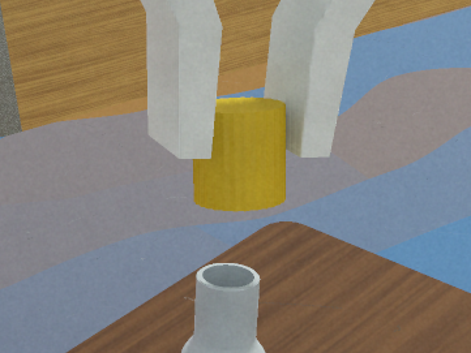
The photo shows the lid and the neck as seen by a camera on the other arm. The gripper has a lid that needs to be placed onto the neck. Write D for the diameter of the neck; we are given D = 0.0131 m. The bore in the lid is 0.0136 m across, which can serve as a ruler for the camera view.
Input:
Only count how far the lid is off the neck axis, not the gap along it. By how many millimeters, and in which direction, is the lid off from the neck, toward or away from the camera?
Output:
4.4 mm toward the camera
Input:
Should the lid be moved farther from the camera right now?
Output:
Yes
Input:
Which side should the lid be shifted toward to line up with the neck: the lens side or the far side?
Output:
the far side
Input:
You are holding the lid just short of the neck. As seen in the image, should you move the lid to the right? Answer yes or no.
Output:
No
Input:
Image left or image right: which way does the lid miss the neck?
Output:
Image right
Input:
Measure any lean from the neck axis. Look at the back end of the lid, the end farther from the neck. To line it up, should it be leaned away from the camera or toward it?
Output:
Toward it
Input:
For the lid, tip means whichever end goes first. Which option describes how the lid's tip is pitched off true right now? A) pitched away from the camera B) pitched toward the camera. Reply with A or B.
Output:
B
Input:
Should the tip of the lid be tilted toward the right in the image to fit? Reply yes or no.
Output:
no
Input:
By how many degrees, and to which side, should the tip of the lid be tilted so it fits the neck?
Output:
4.0° to the left
